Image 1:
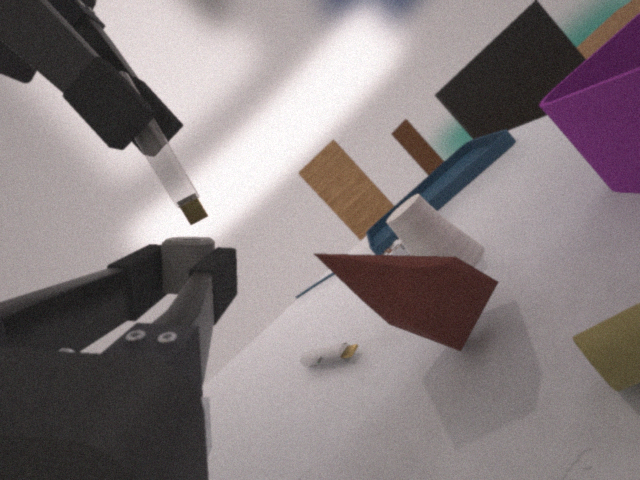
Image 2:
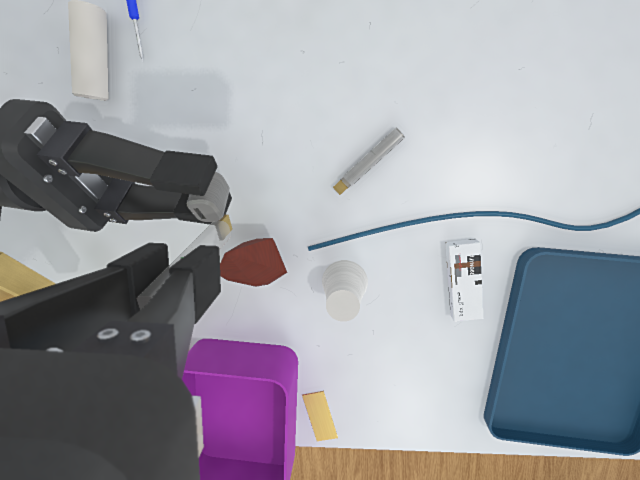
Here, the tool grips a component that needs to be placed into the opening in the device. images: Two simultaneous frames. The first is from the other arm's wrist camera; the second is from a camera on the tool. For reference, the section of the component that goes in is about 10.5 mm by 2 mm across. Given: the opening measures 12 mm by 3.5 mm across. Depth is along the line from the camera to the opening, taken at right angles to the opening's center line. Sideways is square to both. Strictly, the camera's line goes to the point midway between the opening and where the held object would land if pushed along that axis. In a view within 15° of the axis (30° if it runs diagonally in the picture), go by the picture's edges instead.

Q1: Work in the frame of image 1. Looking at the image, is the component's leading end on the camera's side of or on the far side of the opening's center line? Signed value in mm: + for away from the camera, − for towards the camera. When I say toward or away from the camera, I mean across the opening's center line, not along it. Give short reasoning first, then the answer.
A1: Image 1: tip at [199, 221], opening at [187, 239]
Image 2: tip at [229, 221], opening at [199, 213]
Let g be the gap along the axis, d the offset away from image 1's camera, and s the offset to the right in image 1
s ≈ 6.0 mm
In image 1 it looks 9.6 mm out along the axis: 0.99 g + 0.12 d = 9.6
In image 2 it looks 17.6 mm across the axis (right is positive): 0.63 d + 0.78 s = 17.6
Solving: g = 7.2 mm, d = 20.5 mm
Answer: 20.5
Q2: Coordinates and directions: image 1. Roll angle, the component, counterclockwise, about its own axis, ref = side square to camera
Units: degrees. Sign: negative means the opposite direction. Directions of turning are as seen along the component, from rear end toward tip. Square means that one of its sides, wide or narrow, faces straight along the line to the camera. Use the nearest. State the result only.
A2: -15
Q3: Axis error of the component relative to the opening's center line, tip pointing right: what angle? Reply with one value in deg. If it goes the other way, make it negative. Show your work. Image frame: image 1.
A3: Tip at [199, 221]
50 mm back along its center line: [148, 134]
If it were straight, that would be at [198, 125]
The difference has a component of 51.1 px left
At about 2.13 px/mm, that's 51.1 / 2.13 = 24.0 mm
Its rear end leans asin(24.0 / 50) = 29° that way, so its tip points right
Answer: 29
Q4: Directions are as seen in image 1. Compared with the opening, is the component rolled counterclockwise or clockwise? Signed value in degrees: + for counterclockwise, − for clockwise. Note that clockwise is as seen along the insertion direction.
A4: 1
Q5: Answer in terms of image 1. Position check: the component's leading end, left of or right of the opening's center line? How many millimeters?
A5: right, 6.0 mm
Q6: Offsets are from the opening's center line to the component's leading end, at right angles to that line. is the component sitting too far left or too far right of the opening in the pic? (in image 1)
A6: too far right
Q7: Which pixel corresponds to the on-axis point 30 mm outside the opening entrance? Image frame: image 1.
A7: [186, 175]
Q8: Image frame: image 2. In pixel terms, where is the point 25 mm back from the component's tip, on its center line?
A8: [210, 242]
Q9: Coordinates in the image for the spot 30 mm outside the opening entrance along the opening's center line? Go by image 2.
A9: [187, 255]
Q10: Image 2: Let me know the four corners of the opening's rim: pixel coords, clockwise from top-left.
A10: [192, 208], [197, 208], [206, 219], [201, 219]
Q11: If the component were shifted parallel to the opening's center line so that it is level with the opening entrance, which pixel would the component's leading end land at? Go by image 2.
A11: [231, 212]
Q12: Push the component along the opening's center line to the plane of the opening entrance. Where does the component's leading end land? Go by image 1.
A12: [200, 234]
